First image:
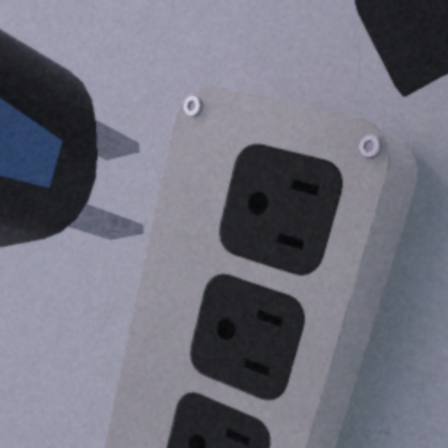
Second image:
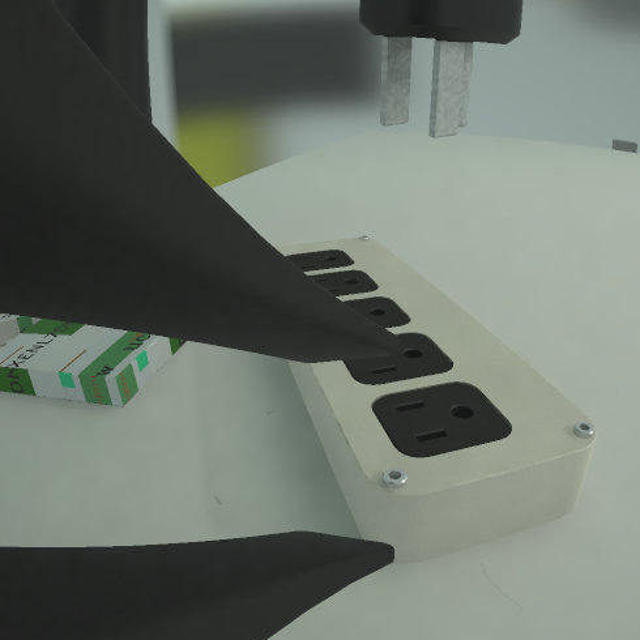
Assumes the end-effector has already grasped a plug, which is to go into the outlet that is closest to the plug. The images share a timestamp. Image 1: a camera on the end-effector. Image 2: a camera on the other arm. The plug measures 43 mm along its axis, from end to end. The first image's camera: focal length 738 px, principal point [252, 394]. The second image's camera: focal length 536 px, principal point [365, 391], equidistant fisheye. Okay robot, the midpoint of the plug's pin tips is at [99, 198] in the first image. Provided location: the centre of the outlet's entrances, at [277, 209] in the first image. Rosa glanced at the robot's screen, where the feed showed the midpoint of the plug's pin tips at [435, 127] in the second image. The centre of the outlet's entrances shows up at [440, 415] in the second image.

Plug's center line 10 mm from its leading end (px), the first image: [57, 182]
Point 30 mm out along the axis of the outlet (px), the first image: [211, 195]
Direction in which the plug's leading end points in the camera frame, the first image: [0.44, 0.00, 0.90]
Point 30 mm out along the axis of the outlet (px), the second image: [448, 297]
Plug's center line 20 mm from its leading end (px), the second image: [442, 28]
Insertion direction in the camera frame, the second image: [0.02, 0.85, 0.53]
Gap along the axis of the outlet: 65.2 mm
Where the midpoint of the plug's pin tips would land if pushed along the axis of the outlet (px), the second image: [426, 408]
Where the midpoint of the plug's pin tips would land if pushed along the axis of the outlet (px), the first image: [281, 227]
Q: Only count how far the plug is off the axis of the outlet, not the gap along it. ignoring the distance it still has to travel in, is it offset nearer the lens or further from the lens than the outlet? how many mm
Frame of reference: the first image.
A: nearer the lens, 1.7 mm
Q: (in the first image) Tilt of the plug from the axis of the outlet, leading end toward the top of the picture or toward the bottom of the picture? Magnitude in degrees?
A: Down, 8°
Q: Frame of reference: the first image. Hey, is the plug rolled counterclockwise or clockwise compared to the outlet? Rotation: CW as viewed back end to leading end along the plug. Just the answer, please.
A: Counterclockwise
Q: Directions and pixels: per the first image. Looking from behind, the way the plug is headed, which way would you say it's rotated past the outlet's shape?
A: Counterclockwise.
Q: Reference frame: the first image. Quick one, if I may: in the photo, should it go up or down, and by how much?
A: Up, 4.0 mm
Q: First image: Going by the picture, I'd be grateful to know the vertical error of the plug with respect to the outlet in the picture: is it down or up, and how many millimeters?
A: Down, 4.0 mm
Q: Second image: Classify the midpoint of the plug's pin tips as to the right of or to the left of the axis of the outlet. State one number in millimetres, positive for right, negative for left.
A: -3.5
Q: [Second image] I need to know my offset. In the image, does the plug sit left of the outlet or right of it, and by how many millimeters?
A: Left of it, 3.5 mm
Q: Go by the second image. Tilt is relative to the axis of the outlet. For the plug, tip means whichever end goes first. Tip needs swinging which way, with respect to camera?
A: Toward the camera.
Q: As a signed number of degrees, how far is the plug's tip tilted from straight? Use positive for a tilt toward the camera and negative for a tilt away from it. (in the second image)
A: -7°
